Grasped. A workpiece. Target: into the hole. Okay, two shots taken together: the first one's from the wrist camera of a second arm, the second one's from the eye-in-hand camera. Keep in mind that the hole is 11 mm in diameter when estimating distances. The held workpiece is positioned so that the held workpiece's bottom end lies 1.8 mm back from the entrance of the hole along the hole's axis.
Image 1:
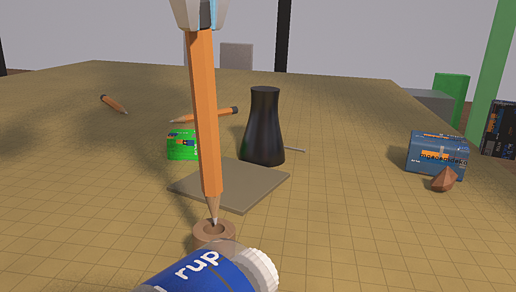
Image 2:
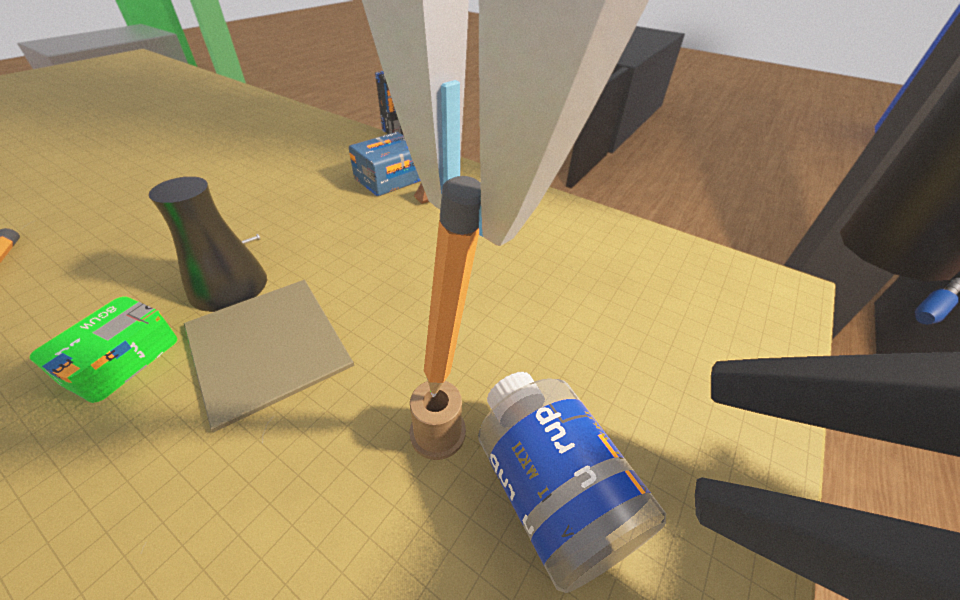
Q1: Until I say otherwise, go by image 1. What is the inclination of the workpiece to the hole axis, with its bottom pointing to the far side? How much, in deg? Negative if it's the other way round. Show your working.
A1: Bottom at (215, 224)
50 mm back along its center line: (207, 136)
If it were straight, that would be at (215, 129)
The difference has a component of 5.2 px to the near side
At about 0.69 px/mm, that's 5.2 / 0.69 = 7.5 mm
Its top leans asin(7.5 / 50) = 9° that way, so its bottom points to the far side
Final answer: 9
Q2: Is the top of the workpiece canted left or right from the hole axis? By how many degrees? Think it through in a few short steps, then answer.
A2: Bottom at (215, 224)
50 mm back along its center line: (207, 136)
If it were straight, that would be at (215, 129)
The difference has a component of 8.2 px left
At about 2.25 px/mm, that's 8.2 / 2.25 = 3.6 mm
Its top leans asin(3.6 / 50) = 4° that way, so its bottom points right
Final answer: left, 4 degrees
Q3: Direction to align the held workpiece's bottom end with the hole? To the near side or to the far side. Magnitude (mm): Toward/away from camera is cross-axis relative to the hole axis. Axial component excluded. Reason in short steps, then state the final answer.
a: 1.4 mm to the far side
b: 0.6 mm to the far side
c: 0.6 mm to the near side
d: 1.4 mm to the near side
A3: Image 1: bottom at (215, 224), hole at (214, 228)
Image 2: bottom at (433, 395), hole at (435, 400)
Let g be the gap along the axis, d the offset away from image 1's camera, and s the offset to the right in image 1
s ≈ 0.7 mm
In image 1 it looks 2.2 mm out along the axis: 0.84 g + 0.54 d = 2.2
In image 2 it looks -0.9 mm across the axis (right is positive): -0.89 d + 0.45 s = -0.9
Solving: g = 1.7 mm, d = 1.4 mm
Final answer: d
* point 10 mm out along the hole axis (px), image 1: (214, 211)
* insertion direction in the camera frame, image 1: [-0.05, 0.94, 0.34]
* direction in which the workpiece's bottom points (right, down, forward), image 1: [0.01, 0.88, 0.48]
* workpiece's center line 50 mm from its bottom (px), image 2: (443, 328)
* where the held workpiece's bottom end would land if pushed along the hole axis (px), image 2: (433, 398)
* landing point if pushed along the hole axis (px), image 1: (215, 227)
